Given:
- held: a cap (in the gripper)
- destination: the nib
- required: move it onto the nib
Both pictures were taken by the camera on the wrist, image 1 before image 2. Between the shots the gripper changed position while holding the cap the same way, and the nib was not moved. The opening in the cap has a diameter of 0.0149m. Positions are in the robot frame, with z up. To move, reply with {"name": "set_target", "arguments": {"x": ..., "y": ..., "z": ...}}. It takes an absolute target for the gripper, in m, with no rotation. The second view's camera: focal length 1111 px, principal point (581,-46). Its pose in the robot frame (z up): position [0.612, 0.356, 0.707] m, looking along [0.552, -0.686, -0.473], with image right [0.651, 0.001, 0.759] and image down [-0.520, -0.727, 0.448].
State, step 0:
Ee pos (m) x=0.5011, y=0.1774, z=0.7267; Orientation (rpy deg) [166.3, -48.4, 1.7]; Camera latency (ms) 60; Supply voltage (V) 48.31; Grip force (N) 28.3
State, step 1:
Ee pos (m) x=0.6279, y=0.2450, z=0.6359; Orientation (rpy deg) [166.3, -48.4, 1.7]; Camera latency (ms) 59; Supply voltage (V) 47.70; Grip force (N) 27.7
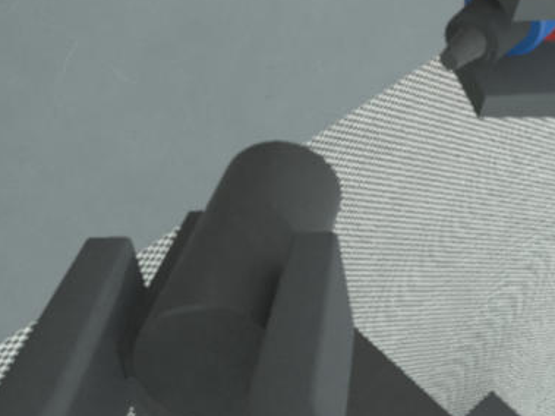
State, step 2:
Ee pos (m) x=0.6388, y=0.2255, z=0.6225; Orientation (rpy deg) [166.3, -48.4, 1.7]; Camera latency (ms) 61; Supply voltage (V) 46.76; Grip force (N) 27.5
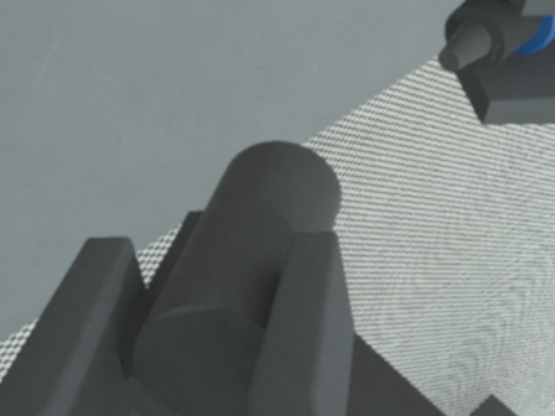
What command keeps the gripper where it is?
{"name": "set_target", "arguments": {"x": 0.6388, "y": 0.2255, "z": 0.6225}}
